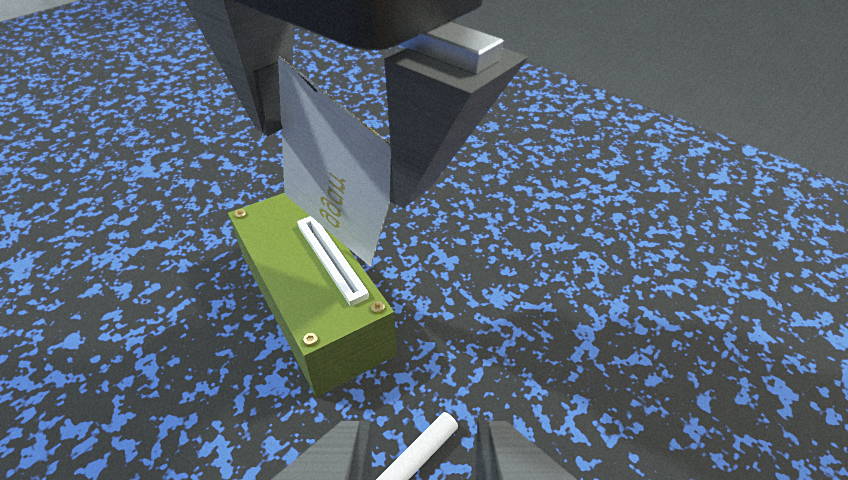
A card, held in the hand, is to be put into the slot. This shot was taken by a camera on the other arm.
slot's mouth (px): [330, 254]
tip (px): [327, 229]
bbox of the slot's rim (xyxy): [305, 220, 358, 293]
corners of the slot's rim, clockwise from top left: [305, 222], [310, 220], [358, 290], [353, 293]
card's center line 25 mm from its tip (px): [330, 201]
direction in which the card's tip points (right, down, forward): [-0.21, 0.45, 0.87]
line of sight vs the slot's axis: 44°
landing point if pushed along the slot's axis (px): [332, 258]
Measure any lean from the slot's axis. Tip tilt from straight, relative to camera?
20° away from the camera.
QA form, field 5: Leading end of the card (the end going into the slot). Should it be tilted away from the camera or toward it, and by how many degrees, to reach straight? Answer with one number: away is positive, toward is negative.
-20°
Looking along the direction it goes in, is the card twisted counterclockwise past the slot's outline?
Yes.
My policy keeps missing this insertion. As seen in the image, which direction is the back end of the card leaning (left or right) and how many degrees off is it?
Right, 7 degrees
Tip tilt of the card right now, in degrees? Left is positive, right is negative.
+7°
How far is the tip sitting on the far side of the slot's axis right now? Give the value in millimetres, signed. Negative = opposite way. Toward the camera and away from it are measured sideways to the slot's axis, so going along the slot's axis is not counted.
-2.7
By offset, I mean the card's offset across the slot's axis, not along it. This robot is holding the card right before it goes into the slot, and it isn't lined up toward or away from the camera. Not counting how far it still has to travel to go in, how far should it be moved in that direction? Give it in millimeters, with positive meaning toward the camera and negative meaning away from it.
-2.7 mm
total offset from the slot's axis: 2.7 mm
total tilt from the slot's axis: 21°
